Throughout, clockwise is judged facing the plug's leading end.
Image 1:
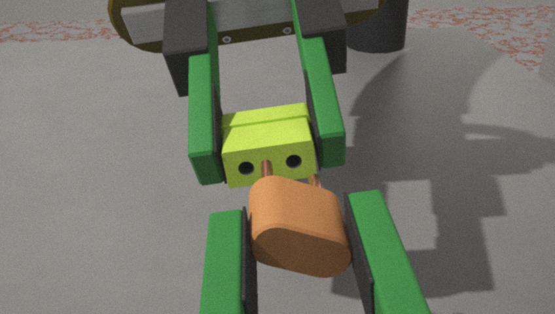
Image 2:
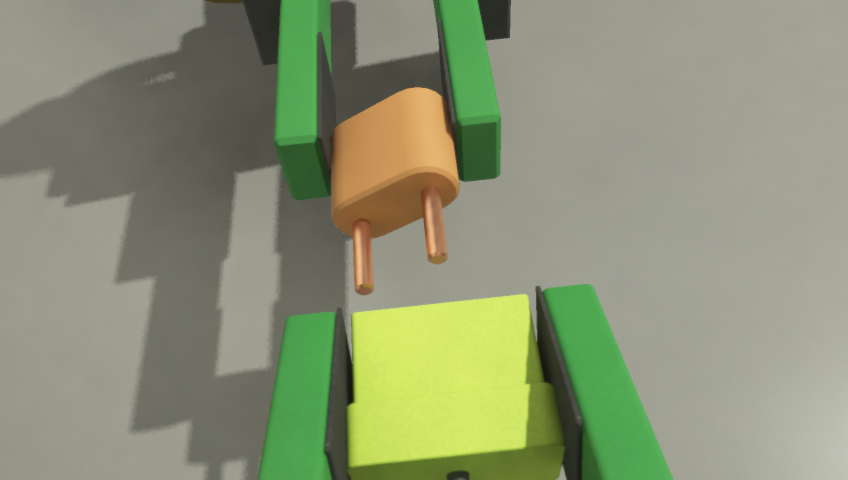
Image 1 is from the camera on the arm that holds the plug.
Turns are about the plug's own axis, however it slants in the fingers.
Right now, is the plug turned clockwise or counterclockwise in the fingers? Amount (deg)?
28° counterclockwise
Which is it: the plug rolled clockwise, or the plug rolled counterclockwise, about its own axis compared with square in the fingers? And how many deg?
28° counterclockwise
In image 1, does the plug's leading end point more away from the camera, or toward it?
Away
